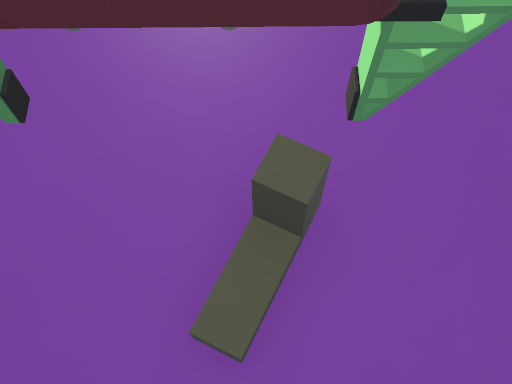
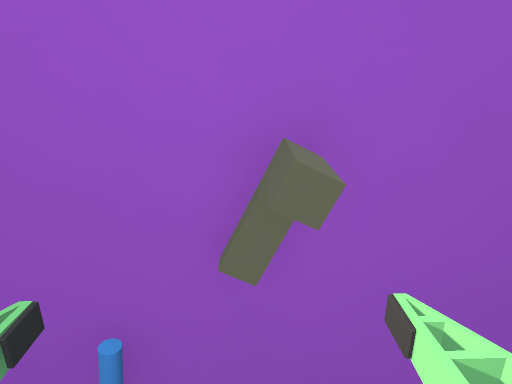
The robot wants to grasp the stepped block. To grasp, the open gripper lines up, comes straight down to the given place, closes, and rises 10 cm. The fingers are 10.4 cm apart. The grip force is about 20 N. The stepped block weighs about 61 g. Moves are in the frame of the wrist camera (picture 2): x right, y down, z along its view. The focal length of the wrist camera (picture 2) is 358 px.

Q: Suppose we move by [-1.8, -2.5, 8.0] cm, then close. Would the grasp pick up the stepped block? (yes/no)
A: no
